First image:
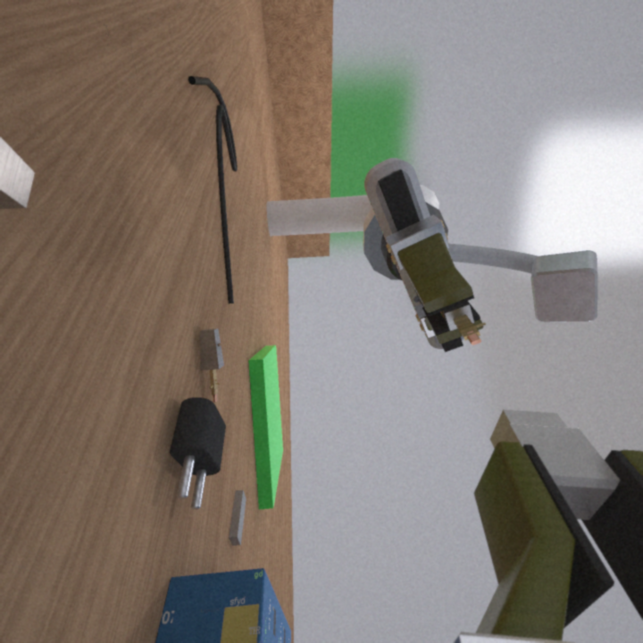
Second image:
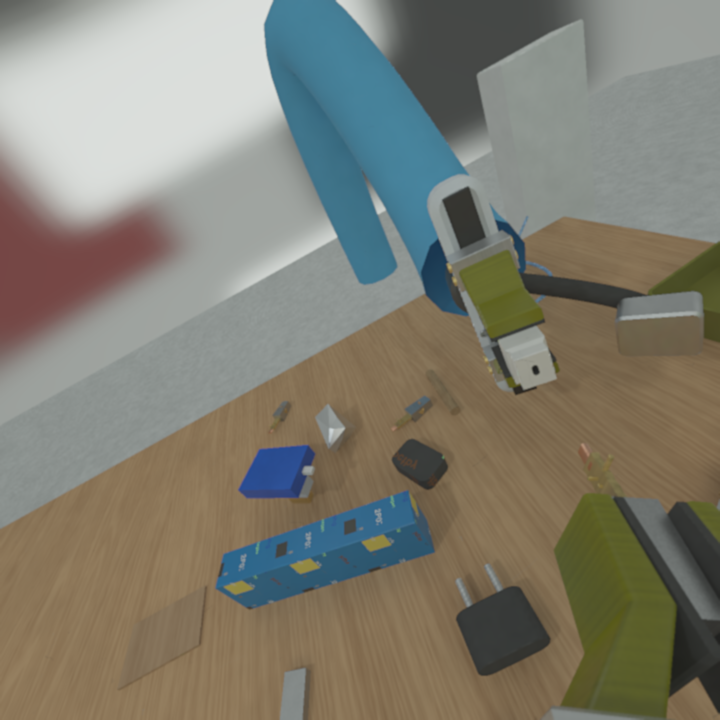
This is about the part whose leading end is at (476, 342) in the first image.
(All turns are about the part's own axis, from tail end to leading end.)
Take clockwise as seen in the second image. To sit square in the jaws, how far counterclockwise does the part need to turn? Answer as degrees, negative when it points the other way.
-2
